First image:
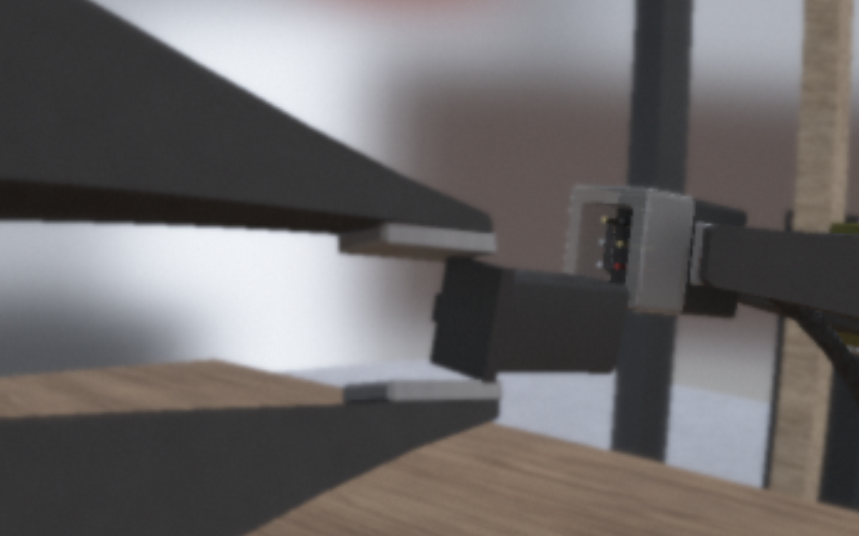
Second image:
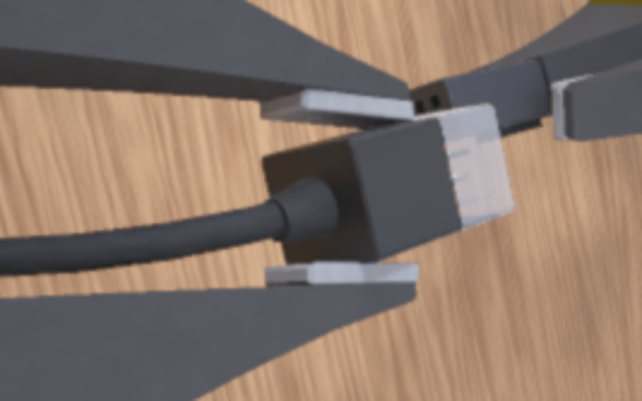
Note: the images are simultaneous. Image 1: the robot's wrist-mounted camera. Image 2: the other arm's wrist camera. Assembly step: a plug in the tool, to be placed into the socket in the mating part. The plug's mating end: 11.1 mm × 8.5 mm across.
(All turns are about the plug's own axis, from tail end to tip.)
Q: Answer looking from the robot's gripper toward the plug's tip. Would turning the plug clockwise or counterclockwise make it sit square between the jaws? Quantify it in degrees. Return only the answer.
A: counterclockwise, 17 degrees
